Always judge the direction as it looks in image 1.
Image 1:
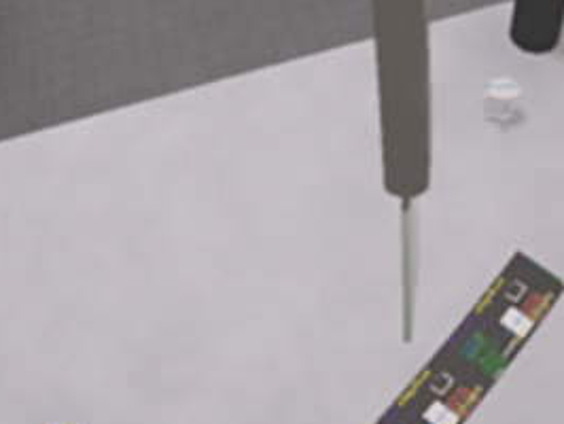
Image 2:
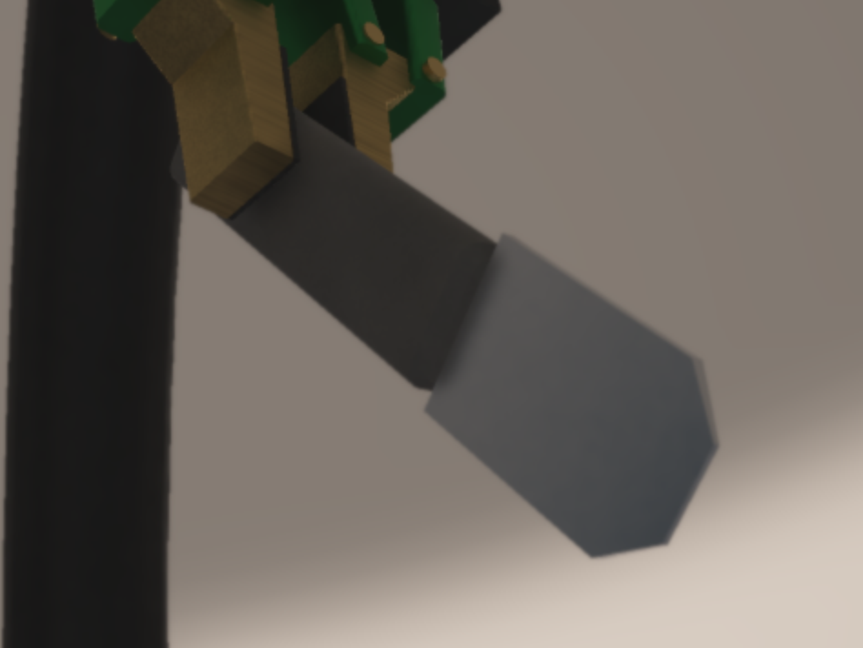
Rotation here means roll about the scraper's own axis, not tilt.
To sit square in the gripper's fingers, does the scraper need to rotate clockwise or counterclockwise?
counterclockwise

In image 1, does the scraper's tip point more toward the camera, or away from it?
away

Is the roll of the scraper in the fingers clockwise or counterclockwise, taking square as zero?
clockwise
